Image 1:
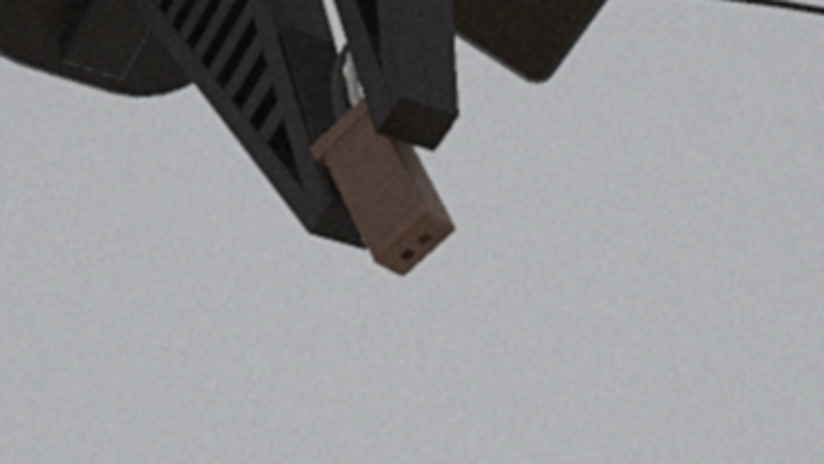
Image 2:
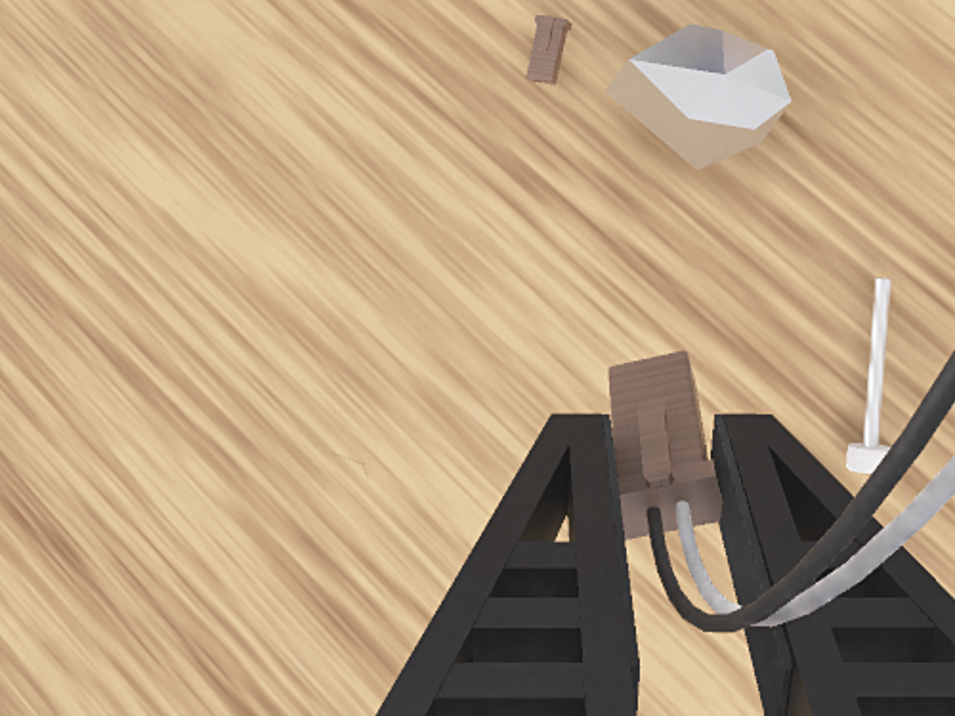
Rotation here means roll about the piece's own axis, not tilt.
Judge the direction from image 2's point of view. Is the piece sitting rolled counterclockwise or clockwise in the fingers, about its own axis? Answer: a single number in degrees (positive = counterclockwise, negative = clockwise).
17
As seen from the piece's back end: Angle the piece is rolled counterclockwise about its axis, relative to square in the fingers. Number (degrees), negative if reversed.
17
